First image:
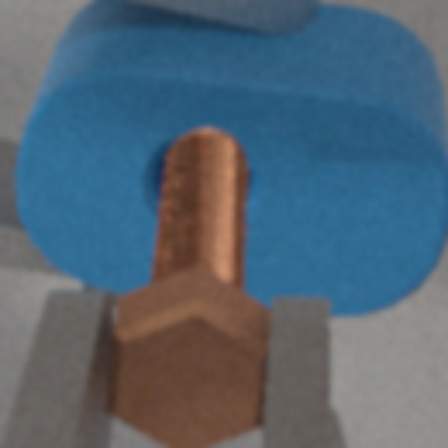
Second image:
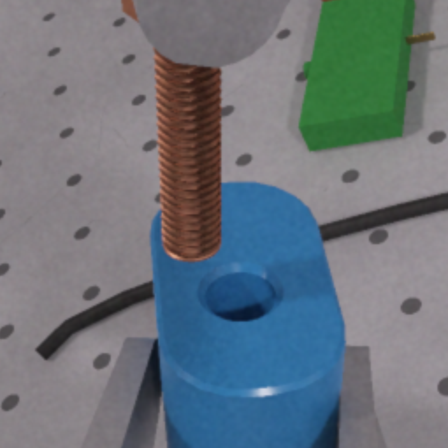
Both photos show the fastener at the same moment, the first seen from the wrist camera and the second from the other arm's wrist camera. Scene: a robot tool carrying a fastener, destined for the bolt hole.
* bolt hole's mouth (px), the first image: (202, 186)
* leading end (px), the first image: (206, 164)
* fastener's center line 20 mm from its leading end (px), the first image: (196, 297)
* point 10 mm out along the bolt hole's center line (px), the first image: (192, 244)
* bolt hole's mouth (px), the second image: (240, 291)
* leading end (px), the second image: (192, 244)
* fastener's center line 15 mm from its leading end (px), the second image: (189, 117)
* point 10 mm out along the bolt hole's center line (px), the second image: (240, 217)
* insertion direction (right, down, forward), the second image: [-0.06, 0.75, 0.65]
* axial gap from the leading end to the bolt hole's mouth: 7 mm
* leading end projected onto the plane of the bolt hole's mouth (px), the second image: (194, 293)
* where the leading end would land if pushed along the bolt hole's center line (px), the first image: (213, 128)
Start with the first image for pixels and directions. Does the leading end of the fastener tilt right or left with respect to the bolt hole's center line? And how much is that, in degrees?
2 degrees left
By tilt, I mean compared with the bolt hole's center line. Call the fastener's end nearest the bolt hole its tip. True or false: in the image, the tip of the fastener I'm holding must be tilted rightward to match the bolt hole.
True
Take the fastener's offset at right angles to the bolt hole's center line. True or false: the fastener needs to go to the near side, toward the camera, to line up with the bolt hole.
False
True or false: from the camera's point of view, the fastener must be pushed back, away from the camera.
True
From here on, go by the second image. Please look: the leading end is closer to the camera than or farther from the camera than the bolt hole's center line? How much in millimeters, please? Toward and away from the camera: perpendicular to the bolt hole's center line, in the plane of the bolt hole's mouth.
0 mm
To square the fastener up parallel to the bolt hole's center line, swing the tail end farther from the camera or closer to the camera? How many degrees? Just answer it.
2 degrees closer
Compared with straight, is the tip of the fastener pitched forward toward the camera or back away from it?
The tip is pitched forward toward the camera.
